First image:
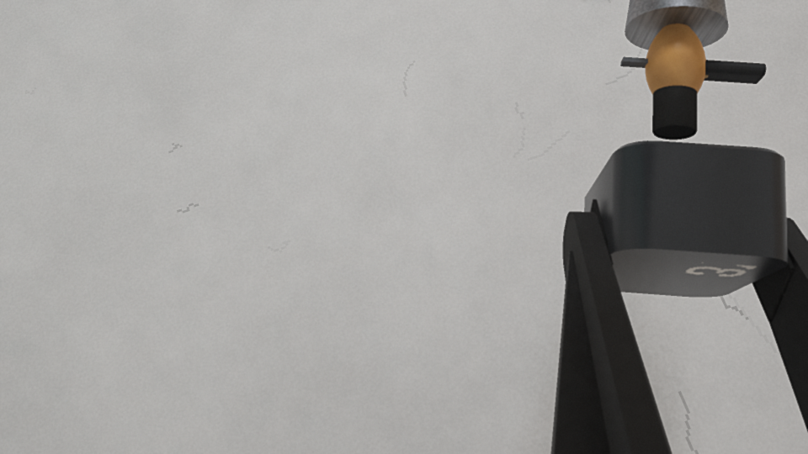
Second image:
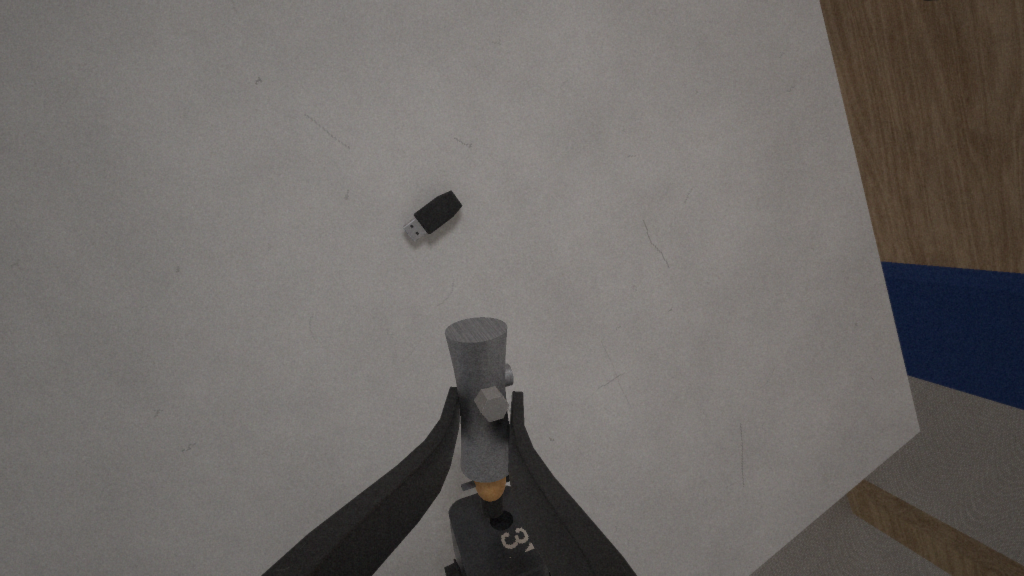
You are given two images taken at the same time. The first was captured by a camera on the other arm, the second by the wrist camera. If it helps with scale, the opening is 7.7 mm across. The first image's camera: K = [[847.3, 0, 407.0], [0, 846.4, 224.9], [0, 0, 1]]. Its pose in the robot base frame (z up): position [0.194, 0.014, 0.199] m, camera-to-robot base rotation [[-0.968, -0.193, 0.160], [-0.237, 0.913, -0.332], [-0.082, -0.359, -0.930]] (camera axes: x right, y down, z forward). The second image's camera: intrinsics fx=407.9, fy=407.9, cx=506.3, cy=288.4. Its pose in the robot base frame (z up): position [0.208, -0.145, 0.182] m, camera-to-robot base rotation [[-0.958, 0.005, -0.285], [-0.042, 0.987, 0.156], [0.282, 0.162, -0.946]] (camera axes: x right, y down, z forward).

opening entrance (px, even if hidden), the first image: (689, 184)
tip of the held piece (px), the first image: (674, 132)
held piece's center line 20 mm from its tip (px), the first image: (675, 21)
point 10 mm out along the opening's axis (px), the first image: (689, 126)
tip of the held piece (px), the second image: (492, 509)
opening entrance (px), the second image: (501, 520)
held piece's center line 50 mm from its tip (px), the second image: (479, 367)
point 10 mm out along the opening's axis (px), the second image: (499, 495)
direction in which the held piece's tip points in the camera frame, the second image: [0.06, 0.95, 0.31]
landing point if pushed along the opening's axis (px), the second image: (494, 528)
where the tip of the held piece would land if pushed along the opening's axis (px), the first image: (674, 178)

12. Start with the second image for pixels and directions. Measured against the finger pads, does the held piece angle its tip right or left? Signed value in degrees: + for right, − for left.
7

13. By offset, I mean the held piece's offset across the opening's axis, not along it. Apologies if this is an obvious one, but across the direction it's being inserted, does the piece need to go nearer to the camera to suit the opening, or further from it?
further

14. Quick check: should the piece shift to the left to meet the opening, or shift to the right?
It should shift to the right.

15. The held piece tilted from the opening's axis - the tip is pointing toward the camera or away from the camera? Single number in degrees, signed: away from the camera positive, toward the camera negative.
0
